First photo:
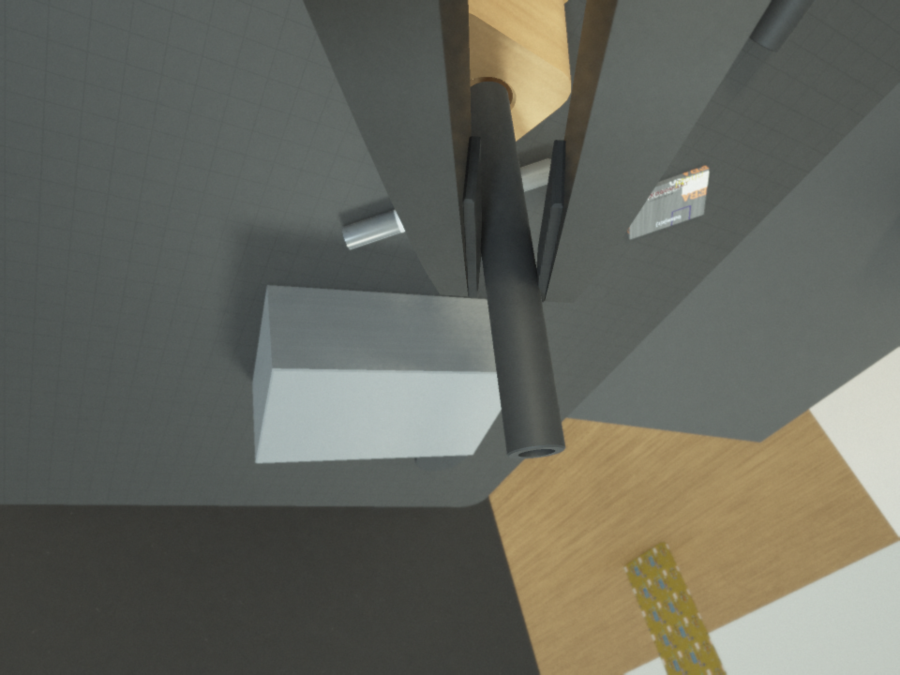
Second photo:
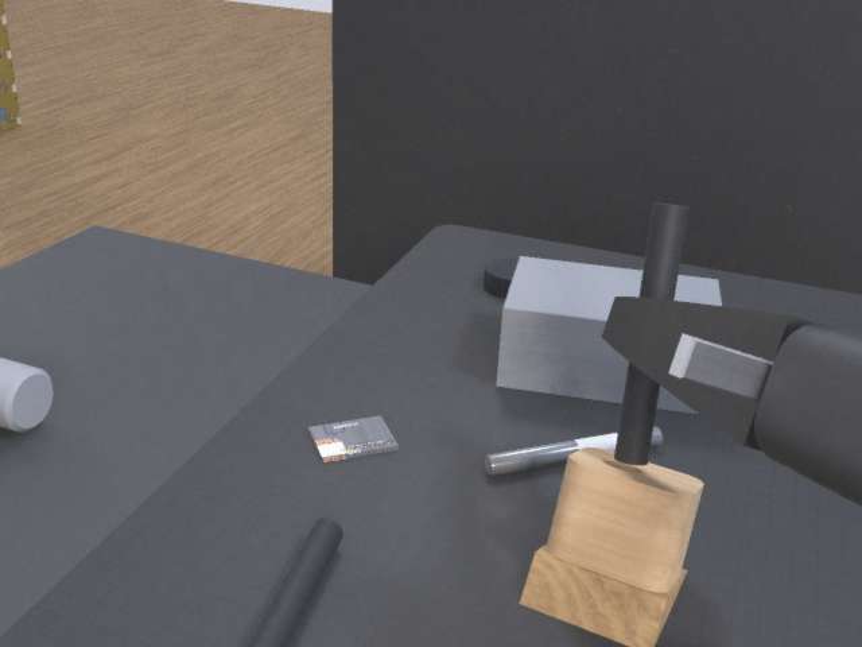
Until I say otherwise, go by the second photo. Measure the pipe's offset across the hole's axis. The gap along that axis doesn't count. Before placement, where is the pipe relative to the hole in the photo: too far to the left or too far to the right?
It's too far to the right.
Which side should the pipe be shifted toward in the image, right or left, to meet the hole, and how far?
Left, 1.8 mm
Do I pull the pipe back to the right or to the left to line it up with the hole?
left
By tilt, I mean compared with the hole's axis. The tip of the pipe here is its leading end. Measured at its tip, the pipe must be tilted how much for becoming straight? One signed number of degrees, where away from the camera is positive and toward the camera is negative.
-2°
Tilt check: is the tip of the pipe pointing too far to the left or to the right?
right
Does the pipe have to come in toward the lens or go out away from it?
out
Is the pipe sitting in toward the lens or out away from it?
in
